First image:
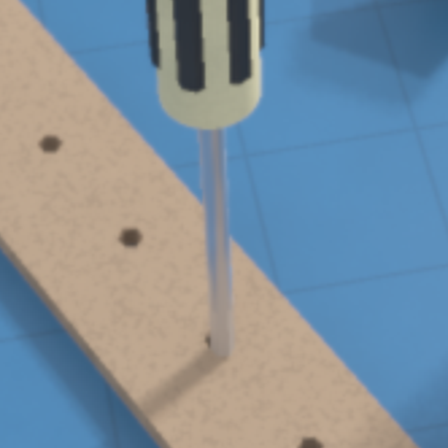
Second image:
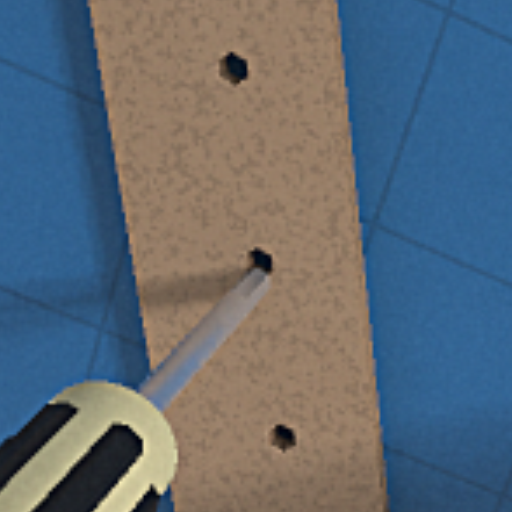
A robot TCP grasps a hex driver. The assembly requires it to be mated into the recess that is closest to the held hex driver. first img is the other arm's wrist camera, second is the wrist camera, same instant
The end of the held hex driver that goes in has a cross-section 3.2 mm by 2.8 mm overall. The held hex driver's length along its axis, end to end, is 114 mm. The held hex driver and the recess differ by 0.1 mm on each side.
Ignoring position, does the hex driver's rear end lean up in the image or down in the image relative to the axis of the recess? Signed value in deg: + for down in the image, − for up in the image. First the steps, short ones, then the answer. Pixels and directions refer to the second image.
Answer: Tip at [257, 280]
50 mm back along its center line: [114, 439]
If it were straight, that would be at [118, 437]
The difference has a component of 2.2 px down in the image
At about 10.7 px/mm, that's 2.2 / 10.7 = 0.2 mm
Its rear end leans asin(0.2 / 50) = 0° that way
Final answer: 0
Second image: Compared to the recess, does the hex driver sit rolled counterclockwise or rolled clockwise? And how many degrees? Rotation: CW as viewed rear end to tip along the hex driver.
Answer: Can't tell exactly from this view: somewhere between 21° clockwise and 8° counterclockwise. I'd look again from closer, or from another side.
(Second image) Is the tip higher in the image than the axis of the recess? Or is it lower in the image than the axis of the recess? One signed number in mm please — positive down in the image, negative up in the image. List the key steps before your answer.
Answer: Tip at [257, 280], recess at [258, 263]
Gap along the axis ≈ 0.2 mm
Pushed straight in, it lands at [258, 280]
Its miss has a component of 16.8 px down in the image
Scale that way ≈ 8.71 px/mm
Offset = 16.8 / 8.71 = 1.9 mm
Final answer: 1.9
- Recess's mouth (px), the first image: [216, 338]
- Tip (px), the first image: [223, 348]
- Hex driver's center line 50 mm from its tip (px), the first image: [210, 99]
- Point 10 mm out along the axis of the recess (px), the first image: [214, 293]
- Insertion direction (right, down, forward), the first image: [0.00, 0.71, 0.70]
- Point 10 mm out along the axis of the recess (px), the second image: [235, 288]
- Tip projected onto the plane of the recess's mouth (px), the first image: [223, 349]
